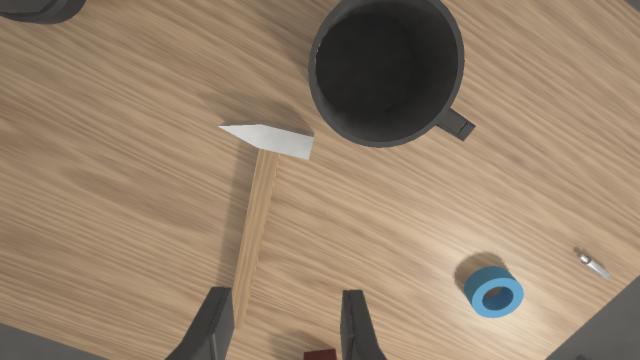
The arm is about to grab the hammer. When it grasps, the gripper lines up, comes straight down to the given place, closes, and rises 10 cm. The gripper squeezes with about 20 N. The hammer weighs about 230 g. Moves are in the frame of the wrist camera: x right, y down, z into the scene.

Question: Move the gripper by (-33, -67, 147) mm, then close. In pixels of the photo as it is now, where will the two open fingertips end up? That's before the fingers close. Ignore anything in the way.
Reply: (241, 167) and (293, 169)

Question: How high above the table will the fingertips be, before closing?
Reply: 5 mm

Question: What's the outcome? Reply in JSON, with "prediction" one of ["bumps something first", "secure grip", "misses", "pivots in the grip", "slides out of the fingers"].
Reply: {"prediction": "secure grip"}
